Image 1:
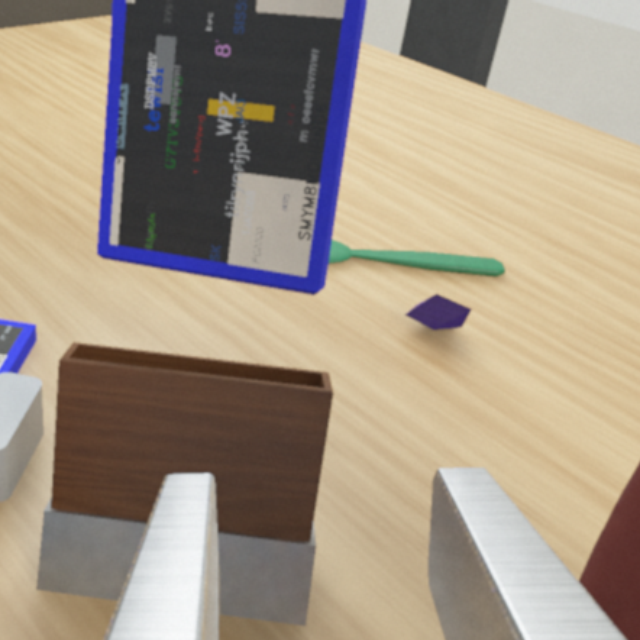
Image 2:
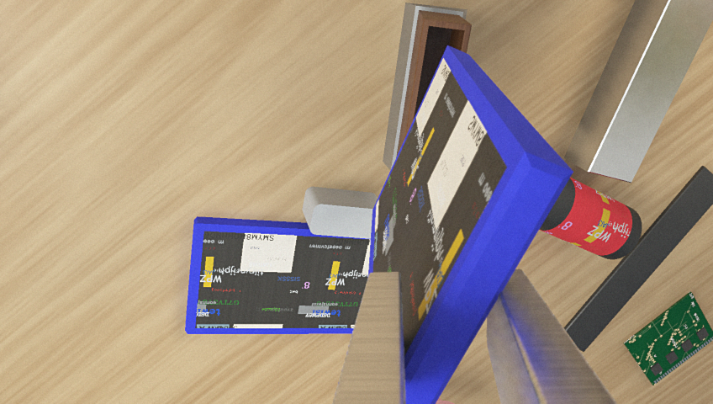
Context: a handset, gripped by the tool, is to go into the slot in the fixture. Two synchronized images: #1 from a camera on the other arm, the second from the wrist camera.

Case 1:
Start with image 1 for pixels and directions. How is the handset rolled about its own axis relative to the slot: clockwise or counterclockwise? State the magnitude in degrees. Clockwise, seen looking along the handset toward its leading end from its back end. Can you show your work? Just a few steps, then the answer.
Across its leading end, its midline runs from (106, 257) to (316, 293)
Matched to the slot, that would run from (97, 262) to (318, 287)
So it's rolled about 15° clockwise
Answer: clockwise, 15°
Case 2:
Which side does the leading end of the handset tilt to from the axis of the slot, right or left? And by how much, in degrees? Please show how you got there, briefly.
Leading end at (207, 274)
50 mm back along its center line: (226, 91)
If it were straight, that would be at (226, 91)
The difference has a component of 0.1 px left
At about 3.76 px/mm, that's 0.1 / 3.76 = 0.0 mm
Its back end leans asin(0.0 / 50) = 0° that way
Answer: 0°
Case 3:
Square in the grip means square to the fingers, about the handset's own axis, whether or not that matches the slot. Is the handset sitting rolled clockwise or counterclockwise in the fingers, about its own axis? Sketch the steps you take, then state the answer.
Across its leading end, its midline runs from (106, 257) to (316, 293)
Square in the fingers, that would run from (95, 266) to (316, 283)
So it's rolled about 25° clockwise
Answer: clockwise
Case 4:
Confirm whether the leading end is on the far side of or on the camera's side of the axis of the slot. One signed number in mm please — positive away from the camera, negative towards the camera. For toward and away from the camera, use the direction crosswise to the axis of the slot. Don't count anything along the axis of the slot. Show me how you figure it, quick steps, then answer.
Image 1: leading end at (207, 274), slot at (197, 365)
Image 2: leading end at (417, 135), slot at (430, 120)
Let g be the gap along the axis, d the offset away from image 1's camera, and s the offset to the right in image 1
s ≈ 0.1 mm
In image 1 it looks 25.9 mm out along the axis: 0.95 g + 0.3 d = 25.9
In image 2 it looks -5.8 mm across the axis (right is positive): -0.94 d + 0.34 s = -5.8
Solving: g = 25.3 mm, d = 6.2 mm
Answer: 6.2
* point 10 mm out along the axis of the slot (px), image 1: (201, 332)
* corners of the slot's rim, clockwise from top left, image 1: (78, 344), (321, 373), (324, 388), (68, 357)
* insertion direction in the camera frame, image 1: [-0.10, 0.95, 0.30]
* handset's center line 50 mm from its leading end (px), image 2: (425, 184)
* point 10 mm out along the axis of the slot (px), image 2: (432, 126)
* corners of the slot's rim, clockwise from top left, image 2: (428, 25), (464, 30), (432, 203), (400, 199)
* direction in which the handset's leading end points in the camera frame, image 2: [0.05, -0.38, 0.92]
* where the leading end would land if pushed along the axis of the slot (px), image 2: (415, 118)
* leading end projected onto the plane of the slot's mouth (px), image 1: (198, 359)
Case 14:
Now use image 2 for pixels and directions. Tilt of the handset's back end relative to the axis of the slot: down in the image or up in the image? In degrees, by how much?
0°
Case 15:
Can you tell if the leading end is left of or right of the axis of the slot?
left
